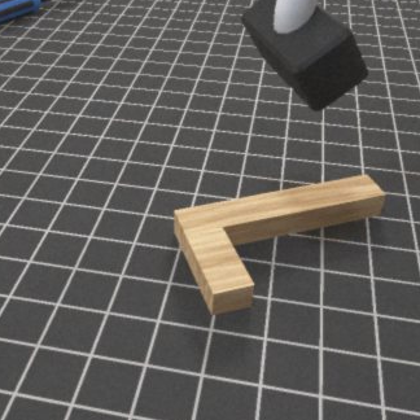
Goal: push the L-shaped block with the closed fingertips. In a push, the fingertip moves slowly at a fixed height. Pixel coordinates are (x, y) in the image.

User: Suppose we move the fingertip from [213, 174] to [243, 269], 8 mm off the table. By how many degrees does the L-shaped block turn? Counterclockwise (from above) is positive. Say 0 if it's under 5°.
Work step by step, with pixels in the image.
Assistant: In the image, it goes mostly down.
The center of mass is at [264, 226].
The push's line passes left of the center of mass.
Pushing down, left of the center of mass, turns it counterclockwise.
Answer: 37
